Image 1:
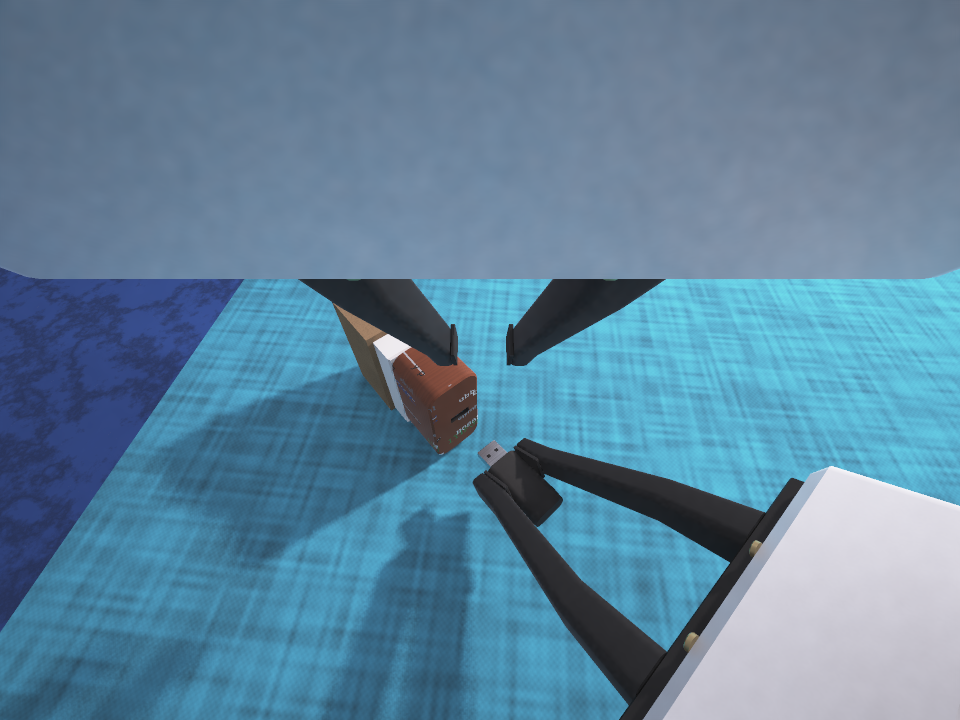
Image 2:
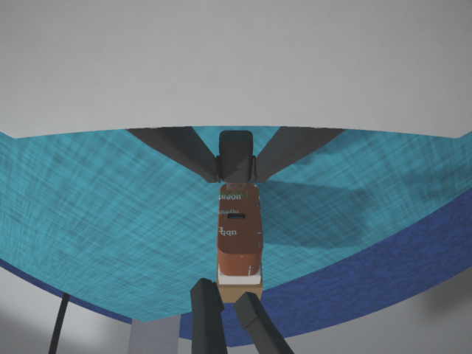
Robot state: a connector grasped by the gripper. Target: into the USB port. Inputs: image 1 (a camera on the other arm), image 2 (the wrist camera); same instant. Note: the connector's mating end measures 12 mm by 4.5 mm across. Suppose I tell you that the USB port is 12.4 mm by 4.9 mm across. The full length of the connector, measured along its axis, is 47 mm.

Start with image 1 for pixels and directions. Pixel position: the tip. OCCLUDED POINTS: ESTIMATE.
(485, 448)
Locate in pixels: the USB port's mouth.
(460, 414)
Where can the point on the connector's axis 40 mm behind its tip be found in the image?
(539, 501)
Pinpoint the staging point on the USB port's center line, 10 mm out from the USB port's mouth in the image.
(471, 427)
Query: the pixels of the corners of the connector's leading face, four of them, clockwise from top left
(477, 452), (494, 439), (494, 443), (477, 456)
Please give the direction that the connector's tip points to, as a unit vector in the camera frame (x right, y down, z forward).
[-0.64, -0.52, 0.57]
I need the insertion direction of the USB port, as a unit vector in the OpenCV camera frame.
[-0.65, -0.61, 0.46]
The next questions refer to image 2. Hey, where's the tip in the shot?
(235, 187)
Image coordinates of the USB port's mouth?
(236, 215)
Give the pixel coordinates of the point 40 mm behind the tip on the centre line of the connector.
(236, 145)
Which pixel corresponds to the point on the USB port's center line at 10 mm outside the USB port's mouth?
(236, 207)
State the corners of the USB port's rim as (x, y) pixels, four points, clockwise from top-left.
(227, 213), (245, 213), (245, 218), (227, 218)
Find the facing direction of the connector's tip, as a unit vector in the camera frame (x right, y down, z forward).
[0.00, 0.62, 0.79]
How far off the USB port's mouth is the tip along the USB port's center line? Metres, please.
0.0217 m
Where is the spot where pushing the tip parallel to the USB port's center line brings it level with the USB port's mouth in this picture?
(235, 208)
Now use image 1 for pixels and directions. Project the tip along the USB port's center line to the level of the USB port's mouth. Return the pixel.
(460, 420)
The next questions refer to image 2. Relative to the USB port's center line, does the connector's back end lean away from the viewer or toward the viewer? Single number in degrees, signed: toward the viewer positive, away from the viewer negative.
+7.9
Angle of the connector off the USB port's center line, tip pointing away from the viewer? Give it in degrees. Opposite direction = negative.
+7.9
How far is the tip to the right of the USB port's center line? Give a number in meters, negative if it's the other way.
-0.0003
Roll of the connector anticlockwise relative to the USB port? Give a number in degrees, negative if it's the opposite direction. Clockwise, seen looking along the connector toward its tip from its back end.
-0.1
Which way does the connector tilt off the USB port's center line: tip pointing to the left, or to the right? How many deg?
left, 0.1°
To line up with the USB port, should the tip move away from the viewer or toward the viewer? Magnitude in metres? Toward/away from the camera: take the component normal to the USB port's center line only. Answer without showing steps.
toward, 0.0071 m
